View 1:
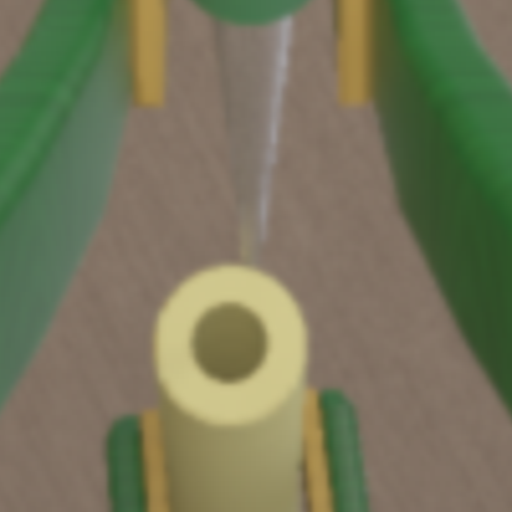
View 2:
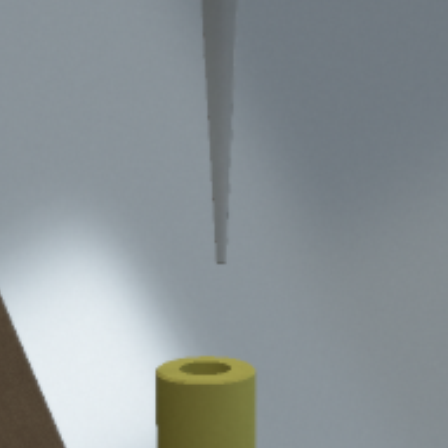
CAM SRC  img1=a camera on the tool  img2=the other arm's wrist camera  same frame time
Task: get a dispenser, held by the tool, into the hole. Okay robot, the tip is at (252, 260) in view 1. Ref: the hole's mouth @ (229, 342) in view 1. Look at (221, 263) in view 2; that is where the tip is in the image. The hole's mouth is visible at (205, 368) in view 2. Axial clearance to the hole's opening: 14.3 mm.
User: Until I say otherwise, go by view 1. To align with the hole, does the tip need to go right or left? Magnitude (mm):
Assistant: left, 2 mm
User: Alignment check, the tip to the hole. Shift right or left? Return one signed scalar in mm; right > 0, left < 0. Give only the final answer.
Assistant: -2
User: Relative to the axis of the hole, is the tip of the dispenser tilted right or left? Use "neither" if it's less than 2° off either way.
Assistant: neither
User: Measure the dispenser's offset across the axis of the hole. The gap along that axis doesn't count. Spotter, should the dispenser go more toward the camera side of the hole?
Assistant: Yes
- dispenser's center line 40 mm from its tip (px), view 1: (251, 46)
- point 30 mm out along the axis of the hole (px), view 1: (226, 206)
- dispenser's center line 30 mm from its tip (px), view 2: (219, 31)
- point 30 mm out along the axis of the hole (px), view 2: (203, 145)
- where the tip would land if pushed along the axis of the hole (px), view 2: (221, 365)
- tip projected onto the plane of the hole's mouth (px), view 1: (252, 321)
